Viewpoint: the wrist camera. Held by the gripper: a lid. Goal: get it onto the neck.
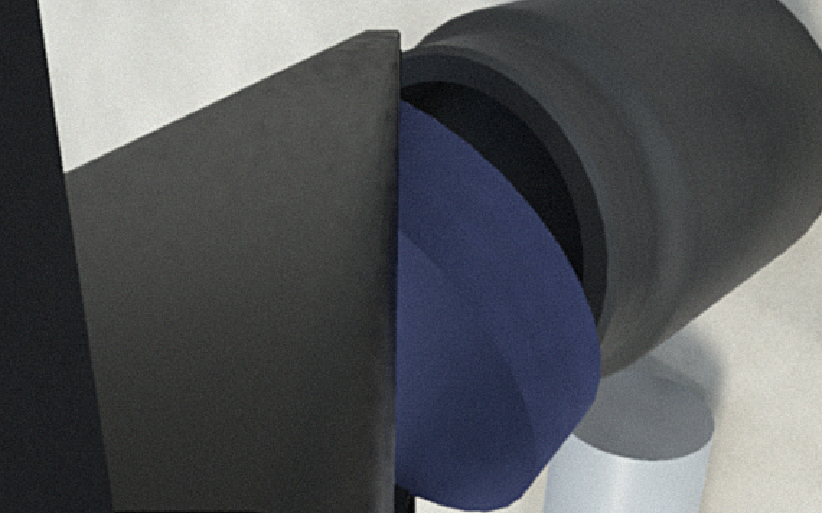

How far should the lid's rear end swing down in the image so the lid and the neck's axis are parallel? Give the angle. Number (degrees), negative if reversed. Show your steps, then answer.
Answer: Leading end at (410, 269)
10 mm back along its center line: (356, 323)
If it were straight, that would be at (352, 297)
The difference has a component of 25.5 px down in the image
At about 8.79 px/mm, that's 25.5 / 8.79 = 2.9 mm
Its rear end leans asin(2.9 / 10) = 17° that way, so its leading end points up in the image
Final answer: -17
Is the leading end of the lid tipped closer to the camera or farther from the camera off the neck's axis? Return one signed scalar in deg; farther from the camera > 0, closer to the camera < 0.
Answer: -12
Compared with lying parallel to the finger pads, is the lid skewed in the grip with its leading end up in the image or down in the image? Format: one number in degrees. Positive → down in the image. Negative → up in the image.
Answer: -21
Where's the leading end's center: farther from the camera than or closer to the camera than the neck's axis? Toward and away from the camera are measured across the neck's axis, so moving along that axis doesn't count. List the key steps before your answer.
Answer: Leading end at (410, 269), neck at (454, 231)
Gap along the axis ≈ 12.8 mm
Pushed straight on, it lands at (476, 238)
Its miss has a component of 16.8 px closer to the camera
Scale that way ≈ 5.6 px/mm
Offset = 16.8 / 5.6 = 3.0 mm
Final answer: closer
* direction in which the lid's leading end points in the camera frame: [0.58, -0.58, 0.57]
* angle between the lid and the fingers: 42°
